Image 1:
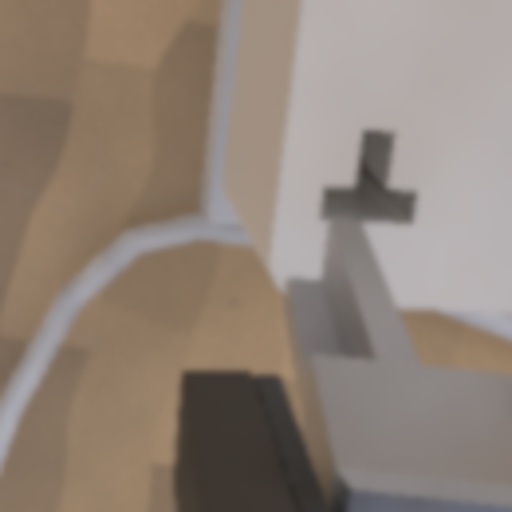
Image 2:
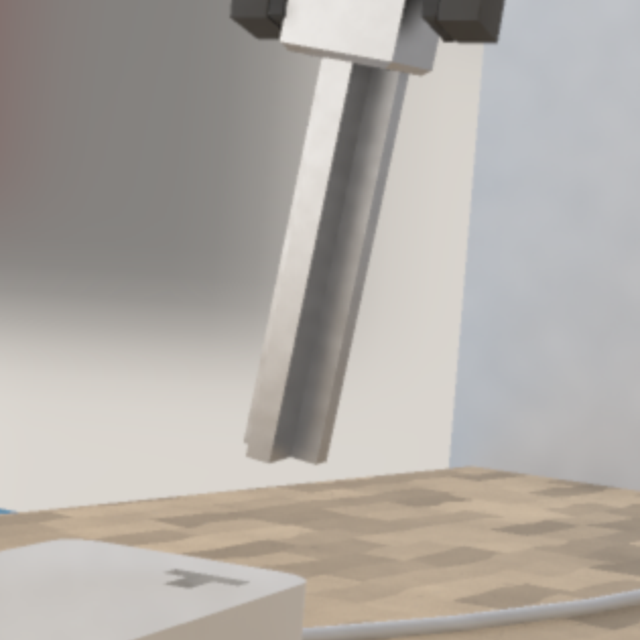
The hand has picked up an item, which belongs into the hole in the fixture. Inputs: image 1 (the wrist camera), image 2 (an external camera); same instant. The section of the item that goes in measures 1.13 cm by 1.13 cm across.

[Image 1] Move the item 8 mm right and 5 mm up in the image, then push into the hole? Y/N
No. Tilt the item's tail end 9° right and 4° down in the image, pivoting on its leading end. Then make that move, and slide it straight in.
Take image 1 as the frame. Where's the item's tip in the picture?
[338, 266]
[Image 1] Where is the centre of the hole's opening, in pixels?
[372, 176]
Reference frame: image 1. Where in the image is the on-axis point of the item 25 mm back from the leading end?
[361, 336]
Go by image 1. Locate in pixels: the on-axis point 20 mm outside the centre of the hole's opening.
[419, 227]
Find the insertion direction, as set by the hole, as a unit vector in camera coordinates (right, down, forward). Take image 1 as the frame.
[-0.01, -0.32, 0.95]
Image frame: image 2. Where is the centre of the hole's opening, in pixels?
[194, 580]
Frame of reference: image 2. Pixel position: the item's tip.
[274, 455]
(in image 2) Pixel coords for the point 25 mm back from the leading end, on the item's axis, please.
[310, 280]
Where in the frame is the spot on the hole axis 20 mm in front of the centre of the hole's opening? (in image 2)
[206, 437]
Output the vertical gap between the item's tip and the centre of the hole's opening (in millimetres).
18 mm
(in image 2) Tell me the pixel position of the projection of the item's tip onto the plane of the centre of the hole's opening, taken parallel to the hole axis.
[263, 584]
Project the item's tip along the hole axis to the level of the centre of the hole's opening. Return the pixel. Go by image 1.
[304, 218]
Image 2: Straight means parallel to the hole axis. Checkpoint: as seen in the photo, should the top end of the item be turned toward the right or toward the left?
left
